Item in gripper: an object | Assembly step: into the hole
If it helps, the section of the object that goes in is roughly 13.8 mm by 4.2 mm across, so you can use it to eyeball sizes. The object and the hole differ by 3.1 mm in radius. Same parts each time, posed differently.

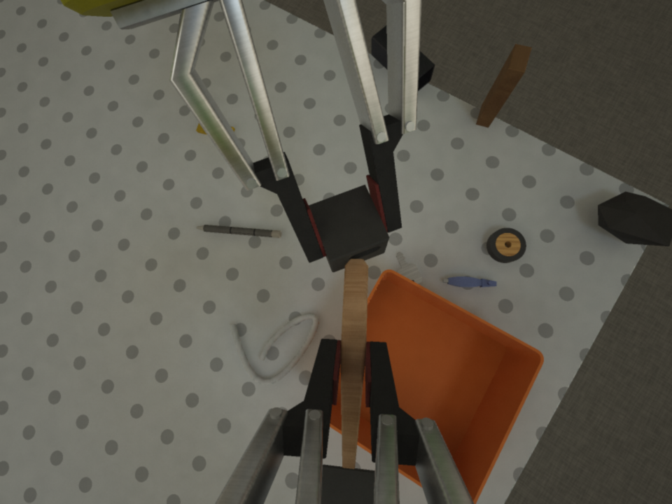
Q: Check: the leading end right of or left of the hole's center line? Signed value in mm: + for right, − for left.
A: -5.6

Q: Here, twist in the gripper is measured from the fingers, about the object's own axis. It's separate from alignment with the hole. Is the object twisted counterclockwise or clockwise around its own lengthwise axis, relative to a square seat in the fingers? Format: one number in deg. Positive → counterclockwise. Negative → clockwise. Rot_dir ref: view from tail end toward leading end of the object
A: 8
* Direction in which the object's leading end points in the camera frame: [0.06, -0.95, 0.31]

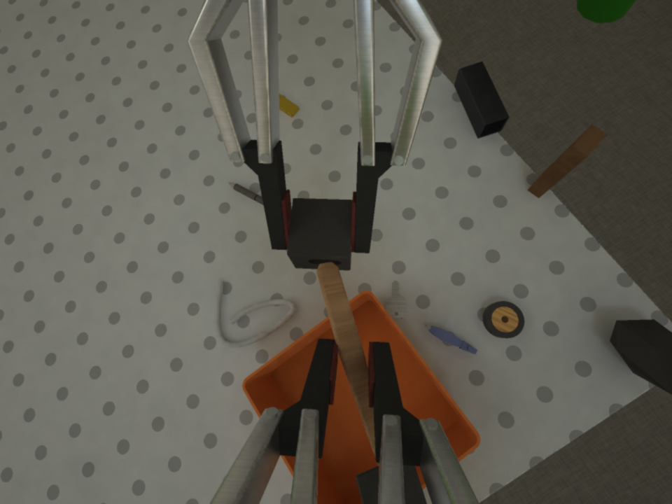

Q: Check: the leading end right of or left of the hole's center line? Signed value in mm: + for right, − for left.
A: 0.5

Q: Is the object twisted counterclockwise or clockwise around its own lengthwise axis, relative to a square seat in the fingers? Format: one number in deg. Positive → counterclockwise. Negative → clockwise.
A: -20
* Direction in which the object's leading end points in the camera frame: [-0.28, -0.90, 0.33]

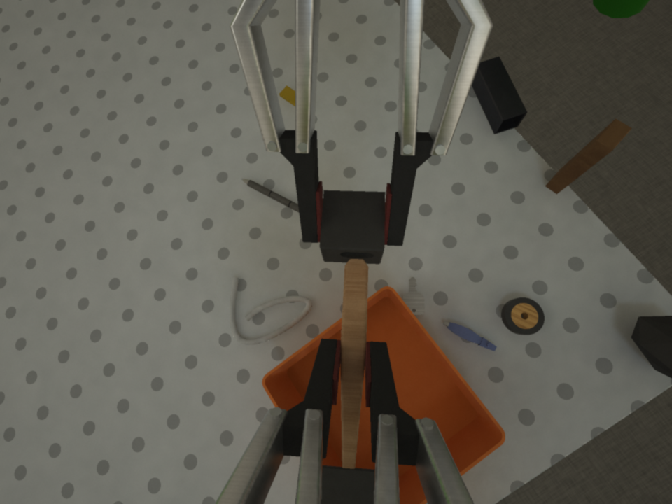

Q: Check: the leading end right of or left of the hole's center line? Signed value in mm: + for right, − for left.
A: 0.0

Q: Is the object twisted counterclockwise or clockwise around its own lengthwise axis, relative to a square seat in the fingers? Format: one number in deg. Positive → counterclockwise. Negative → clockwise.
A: 0
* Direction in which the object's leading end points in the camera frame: [0.06, -0.95, 0.31]

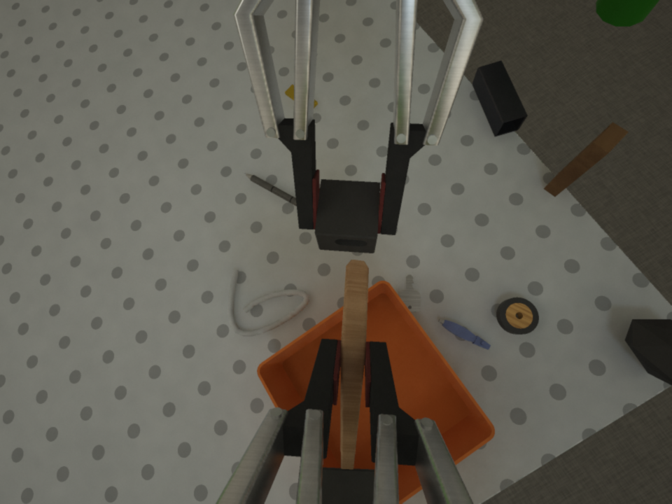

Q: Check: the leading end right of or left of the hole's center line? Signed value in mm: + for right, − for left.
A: 4.8

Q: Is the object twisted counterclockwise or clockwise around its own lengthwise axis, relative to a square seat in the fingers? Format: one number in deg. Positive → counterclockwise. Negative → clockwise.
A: -13
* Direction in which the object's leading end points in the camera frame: [0.07, -0.93, 0.36]

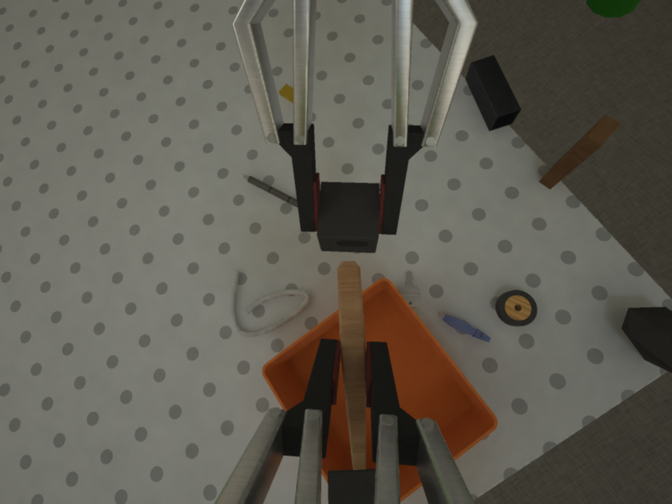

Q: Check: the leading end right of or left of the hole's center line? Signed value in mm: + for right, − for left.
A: -2.1

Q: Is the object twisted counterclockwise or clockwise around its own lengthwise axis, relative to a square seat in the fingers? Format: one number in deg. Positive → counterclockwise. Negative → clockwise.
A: -3
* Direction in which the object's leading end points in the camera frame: [-0.03, -0.91, 0.41]

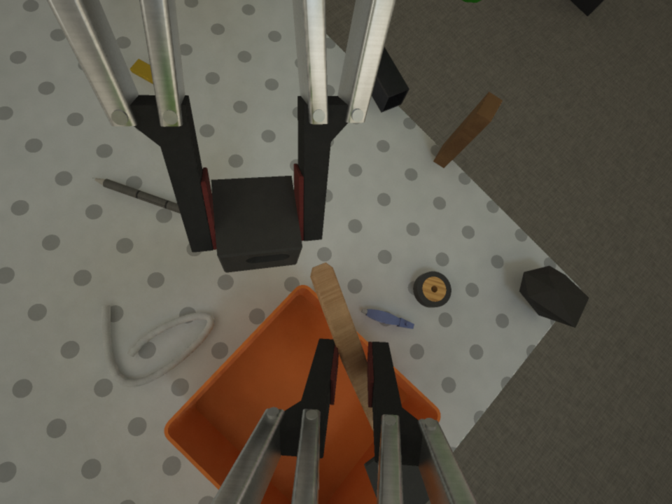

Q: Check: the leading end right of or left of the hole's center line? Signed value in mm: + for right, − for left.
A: 24.2

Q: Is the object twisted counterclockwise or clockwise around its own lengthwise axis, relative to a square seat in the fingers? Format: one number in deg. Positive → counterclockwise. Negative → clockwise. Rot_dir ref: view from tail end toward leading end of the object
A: -31
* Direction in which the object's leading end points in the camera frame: [-0.34, -0.94, -0.04]

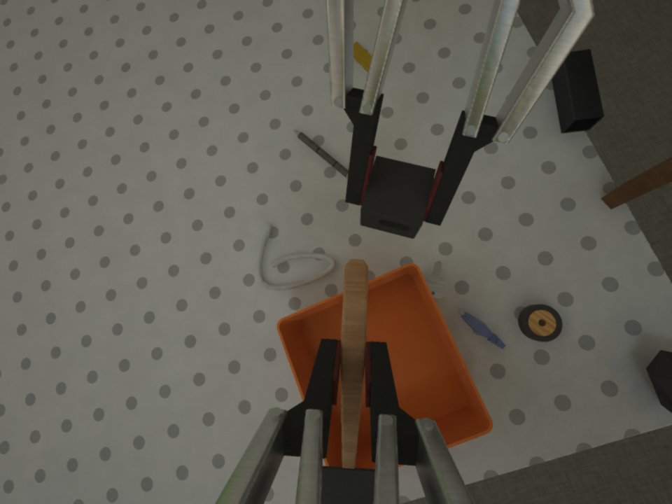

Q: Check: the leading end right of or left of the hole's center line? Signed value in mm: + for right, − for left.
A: -15.8

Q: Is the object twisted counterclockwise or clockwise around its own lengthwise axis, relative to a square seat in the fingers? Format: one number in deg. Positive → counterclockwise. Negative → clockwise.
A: -4
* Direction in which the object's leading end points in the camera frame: [0.06, -0.95, 0.31]

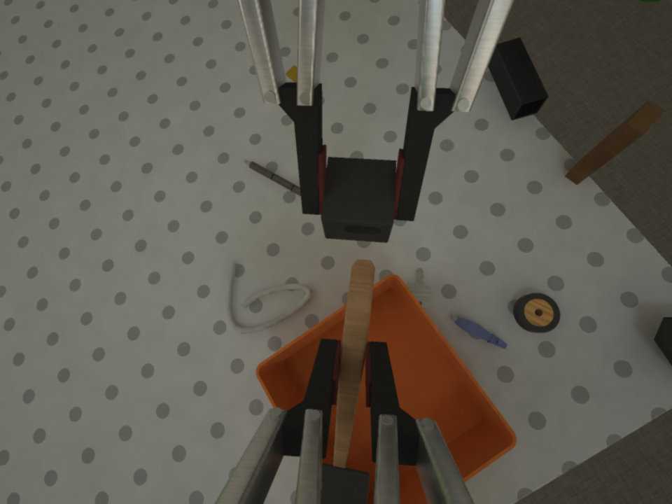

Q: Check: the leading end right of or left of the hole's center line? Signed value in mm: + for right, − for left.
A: 2.3

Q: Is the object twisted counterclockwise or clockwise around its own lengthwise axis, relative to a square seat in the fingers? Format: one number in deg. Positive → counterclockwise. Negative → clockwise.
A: 7
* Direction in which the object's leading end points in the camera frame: [0.14, -0.94, 0.30]
